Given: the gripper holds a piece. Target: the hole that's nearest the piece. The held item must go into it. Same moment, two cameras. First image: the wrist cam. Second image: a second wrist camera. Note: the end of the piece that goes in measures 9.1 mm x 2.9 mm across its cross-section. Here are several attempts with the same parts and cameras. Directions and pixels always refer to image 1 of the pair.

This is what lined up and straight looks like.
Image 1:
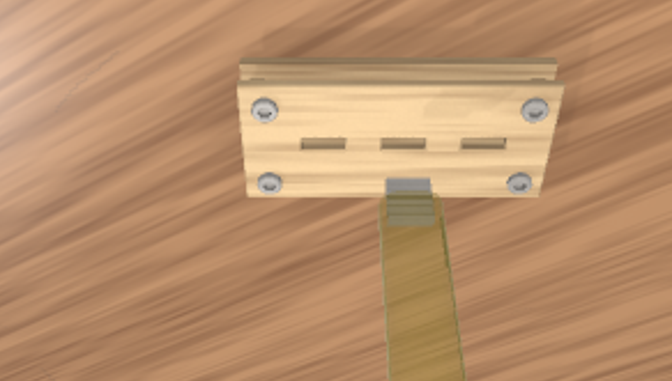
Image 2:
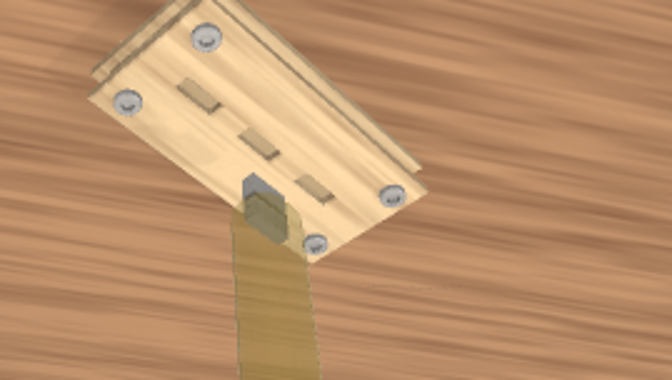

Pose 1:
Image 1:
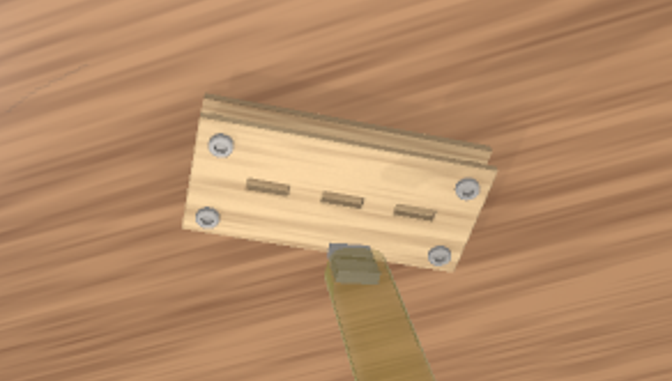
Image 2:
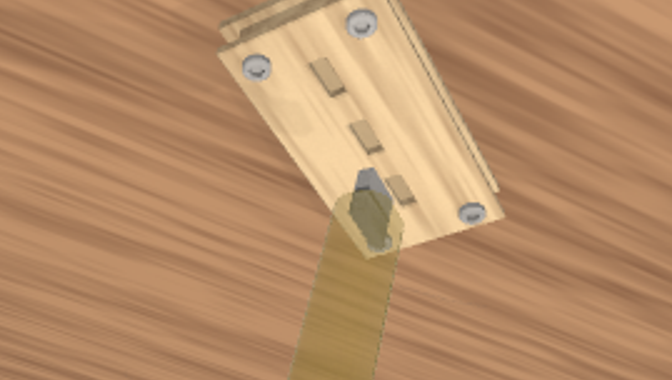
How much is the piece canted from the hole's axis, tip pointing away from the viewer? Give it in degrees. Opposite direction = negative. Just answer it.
+9.1
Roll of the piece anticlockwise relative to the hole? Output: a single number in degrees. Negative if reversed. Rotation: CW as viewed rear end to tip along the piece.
+1.3
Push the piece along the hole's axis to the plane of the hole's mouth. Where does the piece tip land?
(346, 208)

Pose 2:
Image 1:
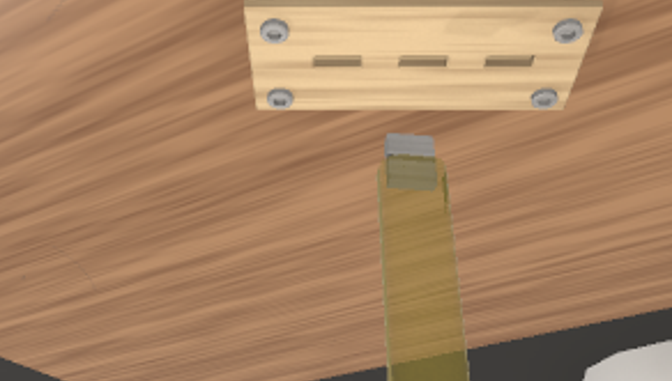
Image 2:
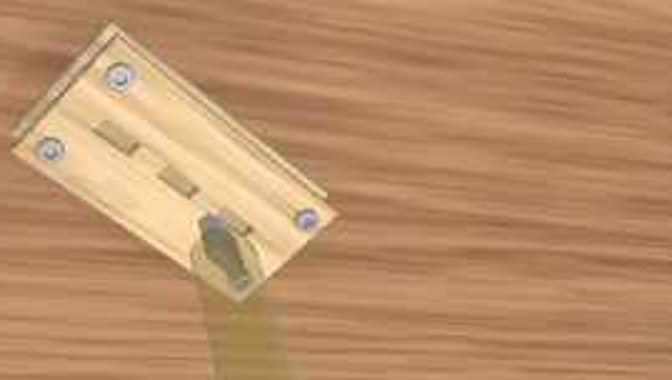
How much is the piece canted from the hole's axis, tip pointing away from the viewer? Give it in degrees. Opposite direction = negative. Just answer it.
+3.3
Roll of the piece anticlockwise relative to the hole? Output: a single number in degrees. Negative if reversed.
-7.7
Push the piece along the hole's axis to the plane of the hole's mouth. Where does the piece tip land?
(404, 71)

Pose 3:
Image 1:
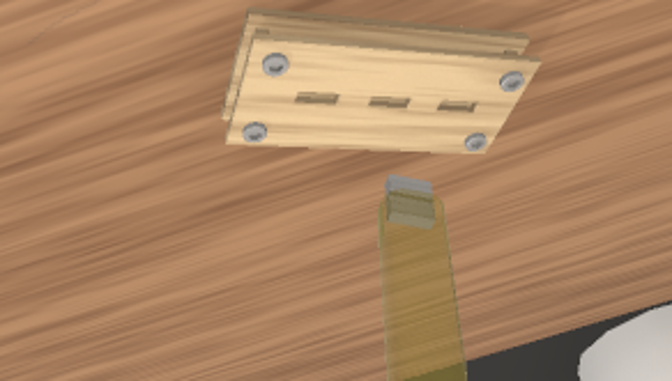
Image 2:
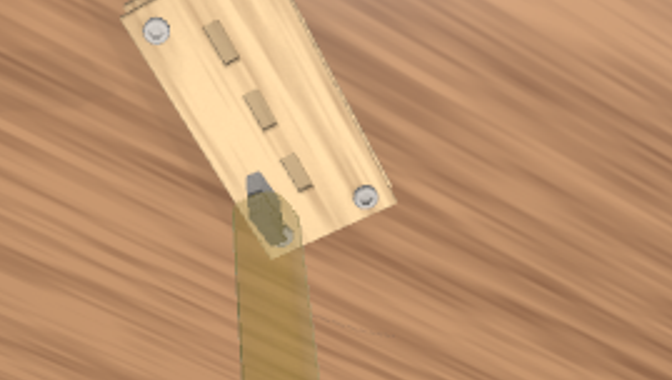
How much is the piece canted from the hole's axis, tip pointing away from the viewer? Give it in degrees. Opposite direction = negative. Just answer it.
+11.9
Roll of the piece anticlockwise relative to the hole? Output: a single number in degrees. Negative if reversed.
+0.1
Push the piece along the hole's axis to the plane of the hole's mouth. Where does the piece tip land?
(379, 94)
